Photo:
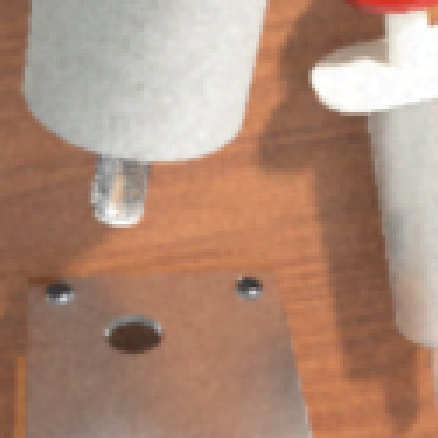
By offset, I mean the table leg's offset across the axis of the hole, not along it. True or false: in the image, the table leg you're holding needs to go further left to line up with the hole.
False
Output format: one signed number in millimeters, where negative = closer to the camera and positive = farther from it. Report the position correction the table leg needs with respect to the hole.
2.2
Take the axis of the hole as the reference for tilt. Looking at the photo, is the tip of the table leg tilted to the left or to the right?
To the left.
